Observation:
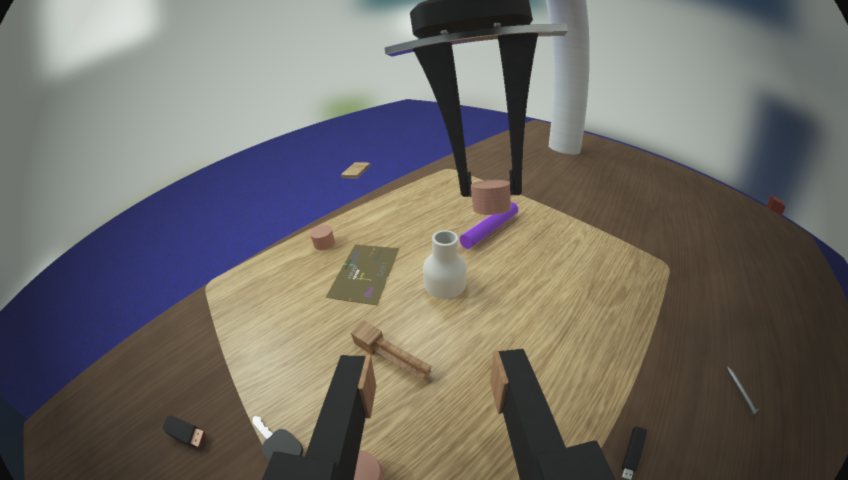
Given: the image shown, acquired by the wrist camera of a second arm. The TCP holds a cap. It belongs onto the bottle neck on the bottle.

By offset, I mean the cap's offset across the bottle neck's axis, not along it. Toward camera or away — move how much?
22 mm away from the camera.

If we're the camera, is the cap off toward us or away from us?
toward us

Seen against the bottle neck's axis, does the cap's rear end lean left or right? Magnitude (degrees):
left, 7.5 degrees

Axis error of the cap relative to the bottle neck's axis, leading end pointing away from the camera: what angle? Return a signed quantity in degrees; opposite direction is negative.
-13.5

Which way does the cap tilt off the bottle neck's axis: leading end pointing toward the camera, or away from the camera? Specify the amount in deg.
toward, 13.5 degrees
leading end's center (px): [492, 209]
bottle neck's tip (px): [445, 237]
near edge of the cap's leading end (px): [492, 215]
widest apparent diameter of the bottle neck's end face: 25 px
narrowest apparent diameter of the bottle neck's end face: 15 px
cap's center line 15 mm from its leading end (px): [490, 188]
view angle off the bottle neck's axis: 54.0 degrees
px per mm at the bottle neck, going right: 1.2
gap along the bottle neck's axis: 43 mm
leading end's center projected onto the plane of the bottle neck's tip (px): [486, 256]
